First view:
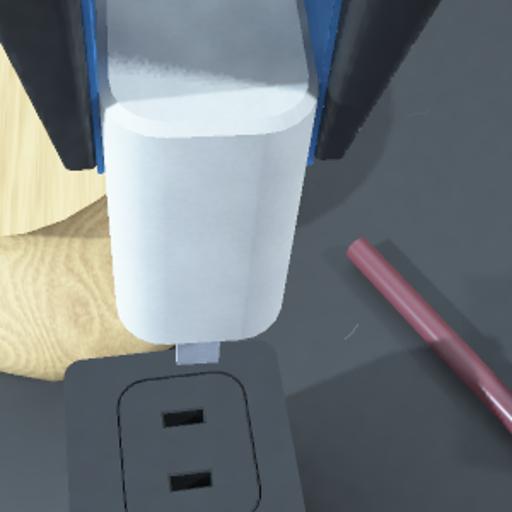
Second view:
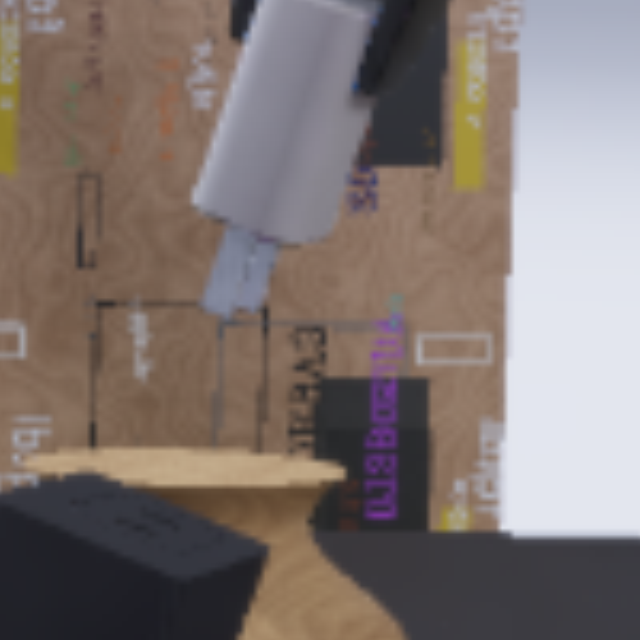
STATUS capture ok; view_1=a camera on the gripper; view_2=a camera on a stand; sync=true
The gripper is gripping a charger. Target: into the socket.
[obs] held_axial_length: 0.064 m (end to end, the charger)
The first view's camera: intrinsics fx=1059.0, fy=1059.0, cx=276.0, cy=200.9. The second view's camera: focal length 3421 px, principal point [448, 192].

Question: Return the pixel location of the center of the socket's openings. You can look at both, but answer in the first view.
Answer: [187, 448]

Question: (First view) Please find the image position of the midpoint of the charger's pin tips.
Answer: [194, 322]

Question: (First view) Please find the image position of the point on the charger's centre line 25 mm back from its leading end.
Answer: [197, 234]

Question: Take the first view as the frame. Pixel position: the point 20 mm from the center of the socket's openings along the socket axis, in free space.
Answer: [186, 397]

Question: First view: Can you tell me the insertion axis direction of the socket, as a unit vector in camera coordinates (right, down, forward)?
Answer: [-0.06, 0.61, 0.79]

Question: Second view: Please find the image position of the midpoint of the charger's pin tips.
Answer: [229, 311]

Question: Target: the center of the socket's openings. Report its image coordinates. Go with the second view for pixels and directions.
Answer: [148, 522]

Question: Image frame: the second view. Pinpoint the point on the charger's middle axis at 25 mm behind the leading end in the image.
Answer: [271, 188]

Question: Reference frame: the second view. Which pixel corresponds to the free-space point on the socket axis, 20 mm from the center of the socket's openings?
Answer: [182, 424]

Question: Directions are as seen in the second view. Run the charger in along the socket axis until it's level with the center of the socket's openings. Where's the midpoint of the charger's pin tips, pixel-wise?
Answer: [154, 524]

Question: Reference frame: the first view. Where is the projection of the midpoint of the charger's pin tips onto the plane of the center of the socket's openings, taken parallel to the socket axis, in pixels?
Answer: [194, 445]

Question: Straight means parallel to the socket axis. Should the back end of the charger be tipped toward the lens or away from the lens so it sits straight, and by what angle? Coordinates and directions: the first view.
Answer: Away from the lens, 3.2°

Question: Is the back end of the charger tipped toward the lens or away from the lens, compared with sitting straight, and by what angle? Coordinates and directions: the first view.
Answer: Toward the lens, 3.2°

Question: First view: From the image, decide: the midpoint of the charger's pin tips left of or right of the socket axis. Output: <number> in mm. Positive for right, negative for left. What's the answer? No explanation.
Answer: 1.3

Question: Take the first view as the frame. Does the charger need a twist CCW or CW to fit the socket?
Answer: It needs a 2.6° twist CCW.

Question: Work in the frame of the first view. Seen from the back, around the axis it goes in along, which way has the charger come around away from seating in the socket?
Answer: Clockwise

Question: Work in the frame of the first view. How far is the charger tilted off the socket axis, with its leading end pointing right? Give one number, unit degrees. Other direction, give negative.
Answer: -1.1

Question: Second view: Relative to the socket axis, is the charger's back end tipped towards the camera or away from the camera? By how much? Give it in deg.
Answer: 3.4° towards

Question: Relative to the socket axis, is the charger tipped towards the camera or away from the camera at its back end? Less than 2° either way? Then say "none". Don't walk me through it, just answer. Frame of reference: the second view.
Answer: towards
